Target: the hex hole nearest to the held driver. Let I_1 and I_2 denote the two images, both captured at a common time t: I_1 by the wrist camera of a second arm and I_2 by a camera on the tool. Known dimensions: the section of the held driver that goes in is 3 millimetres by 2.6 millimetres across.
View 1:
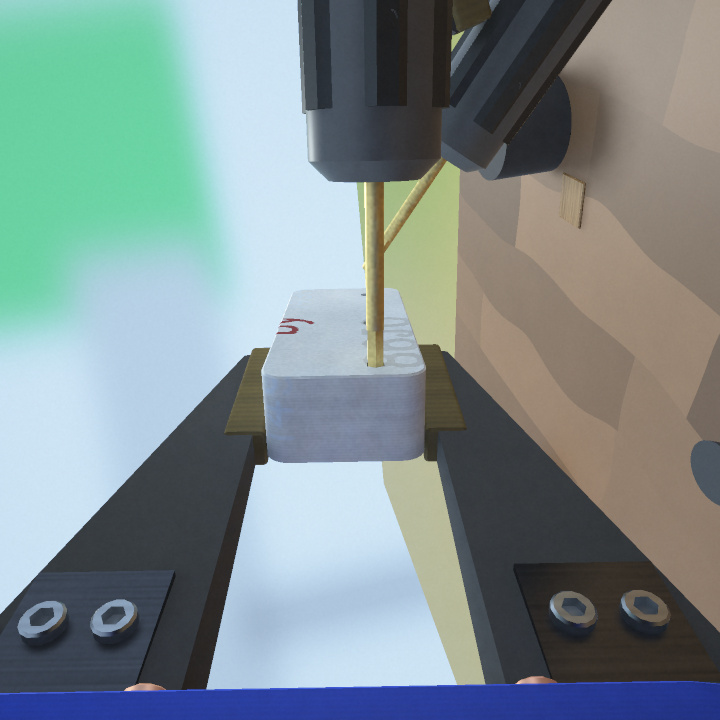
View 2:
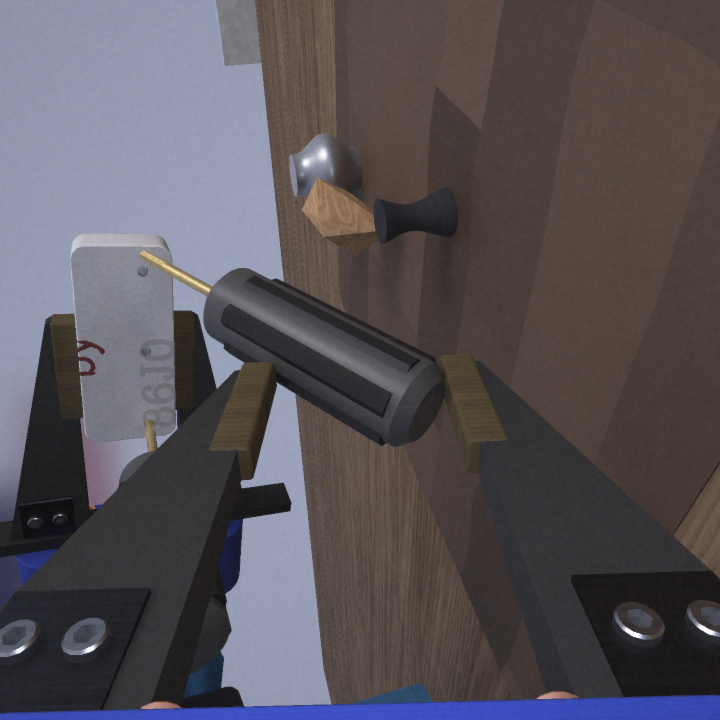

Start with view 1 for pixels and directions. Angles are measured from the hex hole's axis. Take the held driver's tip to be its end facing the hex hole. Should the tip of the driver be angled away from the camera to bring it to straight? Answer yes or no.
no
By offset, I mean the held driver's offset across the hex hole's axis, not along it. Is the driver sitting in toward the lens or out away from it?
out
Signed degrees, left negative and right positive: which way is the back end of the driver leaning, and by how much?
+33°
